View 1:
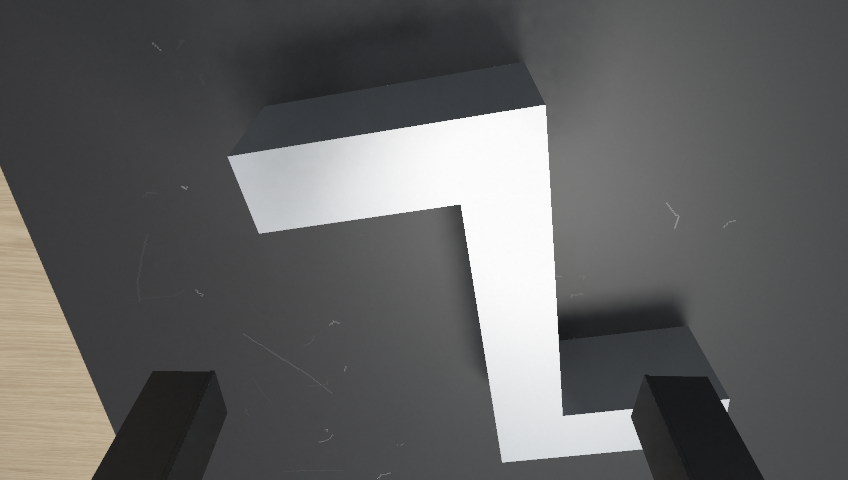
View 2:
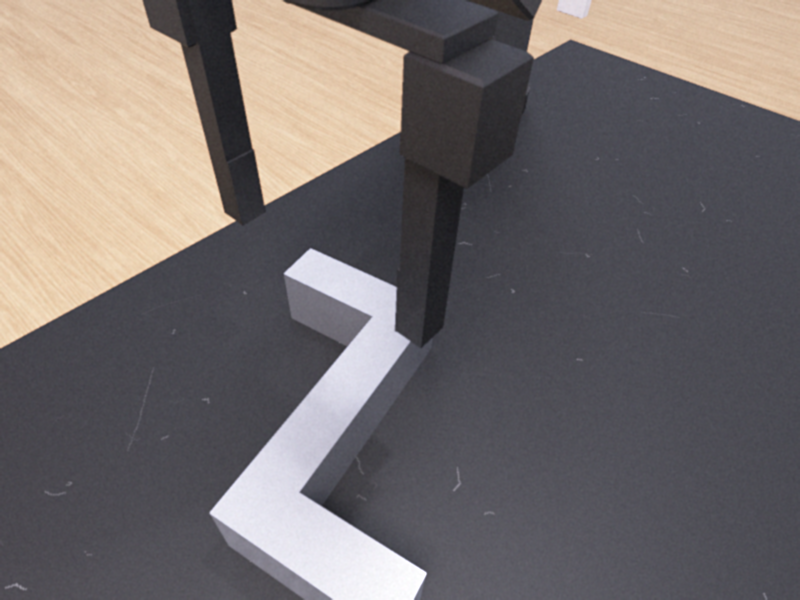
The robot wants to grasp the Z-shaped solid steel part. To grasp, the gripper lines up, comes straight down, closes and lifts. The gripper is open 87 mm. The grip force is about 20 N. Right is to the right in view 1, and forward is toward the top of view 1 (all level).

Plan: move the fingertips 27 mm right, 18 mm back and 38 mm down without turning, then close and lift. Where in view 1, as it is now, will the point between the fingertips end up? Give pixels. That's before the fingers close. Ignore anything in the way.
(522, 331)

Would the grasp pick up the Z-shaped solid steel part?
No.

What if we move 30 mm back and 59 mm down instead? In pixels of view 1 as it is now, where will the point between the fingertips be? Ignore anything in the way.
(429, 314)

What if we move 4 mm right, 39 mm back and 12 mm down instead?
(444, 457)

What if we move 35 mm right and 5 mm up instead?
(602, 416)

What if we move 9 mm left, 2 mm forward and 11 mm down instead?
(388, 350)
